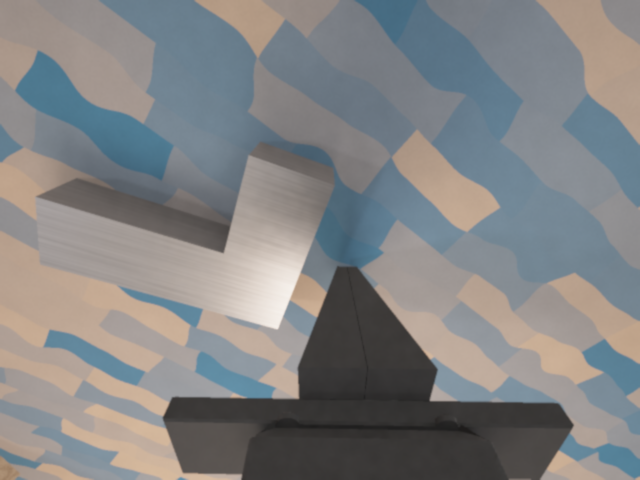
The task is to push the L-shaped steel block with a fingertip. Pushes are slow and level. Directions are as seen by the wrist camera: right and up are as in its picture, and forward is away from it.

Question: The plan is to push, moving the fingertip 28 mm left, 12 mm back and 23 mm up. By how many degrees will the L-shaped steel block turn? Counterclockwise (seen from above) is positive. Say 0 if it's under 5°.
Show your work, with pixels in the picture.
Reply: The push goes from (346, 278) to (275, 220).
In the picture, it goes mostly left.
The center of mass is at (207, 243). Projected to the push's height, it's at (211, 237).
The push's line passes above the center of mass.
Pushing left, above the center of mass, turns it counterclockwise.
Answer: 20
